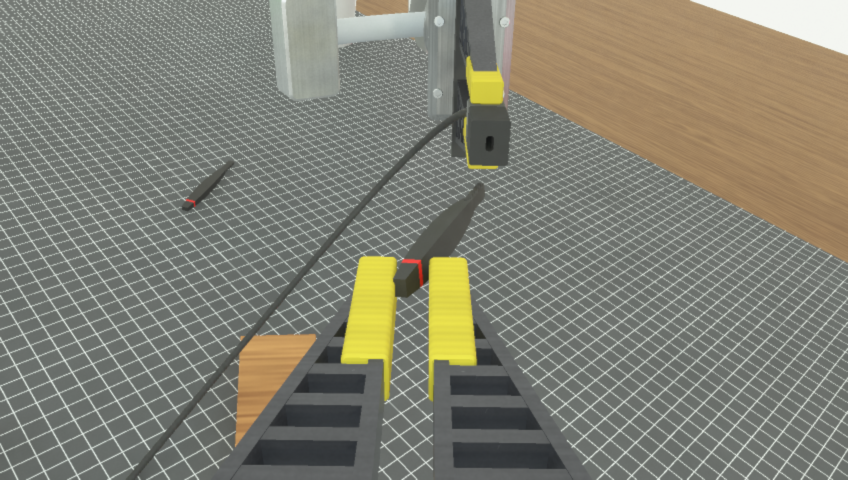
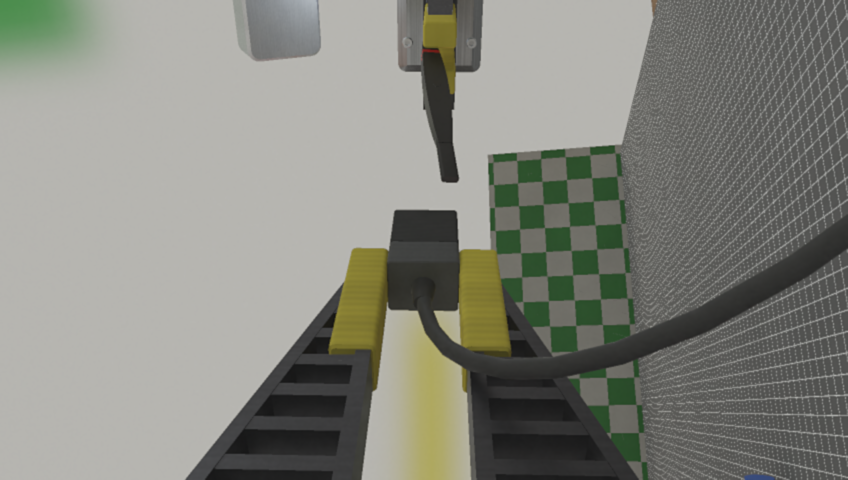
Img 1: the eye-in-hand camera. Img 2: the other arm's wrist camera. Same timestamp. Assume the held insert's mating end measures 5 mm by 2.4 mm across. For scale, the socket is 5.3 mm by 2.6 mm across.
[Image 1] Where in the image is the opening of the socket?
[489, 143]

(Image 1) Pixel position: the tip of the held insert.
[481, 190]

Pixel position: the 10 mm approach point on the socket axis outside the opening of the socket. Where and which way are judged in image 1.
[492, 155]

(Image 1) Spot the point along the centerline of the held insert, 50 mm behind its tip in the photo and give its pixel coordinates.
[428, 254]

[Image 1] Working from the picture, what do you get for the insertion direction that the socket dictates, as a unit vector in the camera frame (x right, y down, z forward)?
[0.01, -0.48, 0.88]

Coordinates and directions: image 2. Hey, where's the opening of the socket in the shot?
[425, 232]

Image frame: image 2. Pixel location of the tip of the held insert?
[450, 179]

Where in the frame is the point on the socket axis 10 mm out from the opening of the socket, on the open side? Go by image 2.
[426, 214]

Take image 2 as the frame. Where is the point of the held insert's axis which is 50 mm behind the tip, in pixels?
[433, 74]

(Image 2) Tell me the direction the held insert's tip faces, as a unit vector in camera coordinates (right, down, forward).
[0.08, 0.74, -0.67]

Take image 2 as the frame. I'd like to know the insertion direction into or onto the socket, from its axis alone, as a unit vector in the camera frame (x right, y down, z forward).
[-0.02, 0.49, -0.87]

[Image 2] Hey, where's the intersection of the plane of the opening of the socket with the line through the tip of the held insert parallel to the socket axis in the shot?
[451, 218]

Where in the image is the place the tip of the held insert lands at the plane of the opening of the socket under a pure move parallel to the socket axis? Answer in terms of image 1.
[476, 161]

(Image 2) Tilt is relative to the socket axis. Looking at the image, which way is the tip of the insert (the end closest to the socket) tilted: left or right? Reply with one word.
right

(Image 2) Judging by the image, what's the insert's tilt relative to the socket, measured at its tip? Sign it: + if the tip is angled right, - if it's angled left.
6°

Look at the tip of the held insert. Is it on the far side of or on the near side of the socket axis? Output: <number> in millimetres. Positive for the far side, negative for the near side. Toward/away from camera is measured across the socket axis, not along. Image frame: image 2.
-4

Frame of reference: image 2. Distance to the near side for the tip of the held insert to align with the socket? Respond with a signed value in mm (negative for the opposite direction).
-4

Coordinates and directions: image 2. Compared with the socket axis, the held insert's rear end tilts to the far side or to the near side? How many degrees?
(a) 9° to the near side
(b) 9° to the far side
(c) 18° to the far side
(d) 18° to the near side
d

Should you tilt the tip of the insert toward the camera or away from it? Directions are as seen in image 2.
toward

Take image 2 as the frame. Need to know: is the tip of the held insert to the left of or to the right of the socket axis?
Right

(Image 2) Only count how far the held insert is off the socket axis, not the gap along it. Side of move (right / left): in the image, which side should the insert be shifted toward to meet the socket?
Left

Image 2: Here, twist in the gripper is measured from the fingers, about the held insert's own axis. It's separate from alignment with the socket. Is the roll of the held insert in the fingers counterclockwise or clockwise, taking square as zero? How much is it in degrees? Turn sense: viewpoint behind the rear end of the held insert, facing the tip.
Counterclockwise, 6°

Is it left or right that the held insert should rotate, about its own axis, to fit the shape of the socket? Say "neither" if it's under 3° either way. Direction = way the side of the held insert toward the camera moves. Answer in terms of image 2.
Left

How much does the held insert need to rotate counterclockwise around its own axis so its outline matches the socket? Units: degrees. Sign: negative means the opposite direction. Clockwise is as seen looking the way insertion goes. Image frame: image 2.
-7

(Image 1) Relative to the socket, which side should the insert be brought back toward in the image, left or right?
Right

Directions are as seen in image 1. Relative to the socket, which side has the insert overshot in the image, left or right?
Left
